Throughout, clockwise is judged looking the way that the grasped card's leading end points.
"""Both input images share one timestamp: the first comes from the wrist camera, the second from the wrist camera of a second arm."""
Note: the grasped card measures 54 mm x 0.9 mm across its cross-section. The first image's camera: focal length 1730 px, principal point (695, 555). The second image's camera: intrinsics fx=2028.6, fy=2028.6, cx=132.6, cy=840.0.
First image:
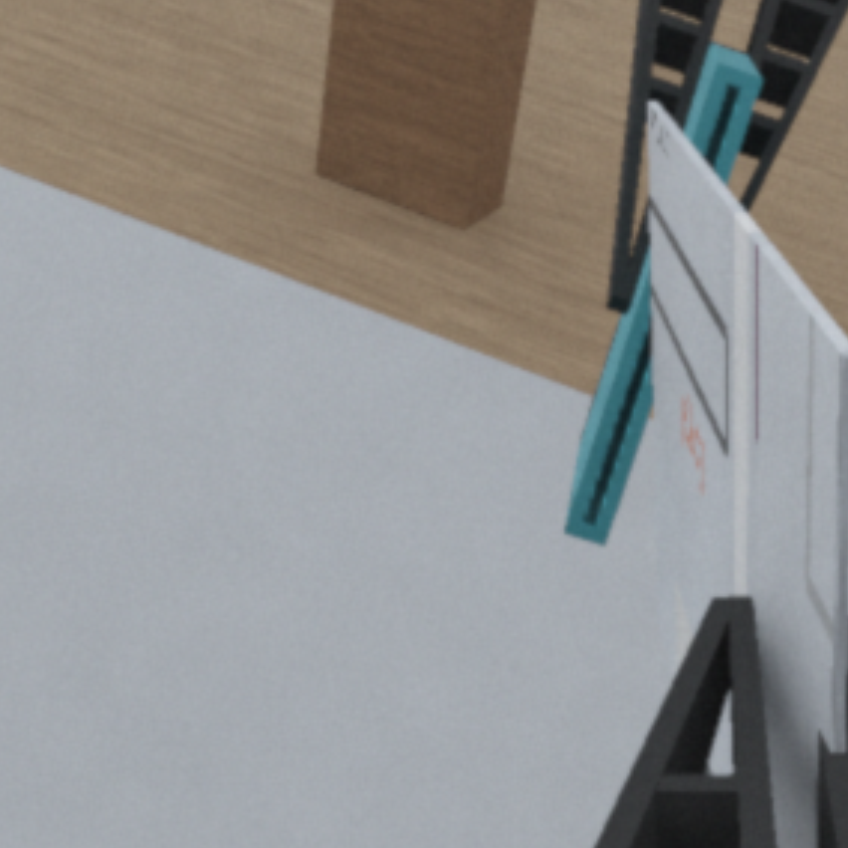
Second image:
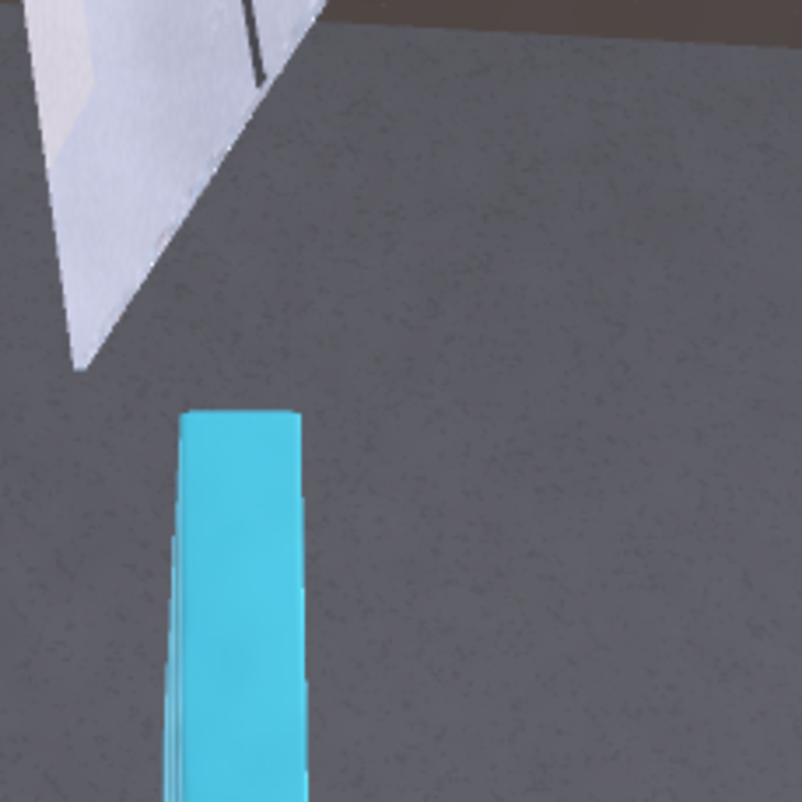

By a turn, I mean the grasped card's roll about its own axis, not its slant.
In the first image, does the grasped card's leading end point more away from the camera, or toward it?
away
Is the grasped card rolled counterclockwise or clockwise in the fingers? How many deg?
0°
